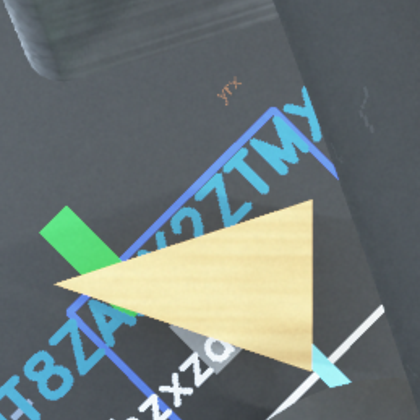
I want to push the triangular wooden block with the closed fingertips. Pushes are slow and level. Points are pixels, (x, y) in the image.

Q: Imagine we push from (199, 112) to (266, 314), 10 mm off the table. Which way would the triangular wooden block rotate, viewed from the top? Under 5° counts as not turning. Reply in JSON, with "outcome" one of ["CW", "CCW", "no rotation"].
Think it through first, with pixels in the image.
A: In the image, it goes mostly down.
The center of mass is at (221, 284).
The push's line passes right of the center of mass.
Pushing down, right of the center of mass, turns it clockwise.
Answer: {"outcome": "CW"}
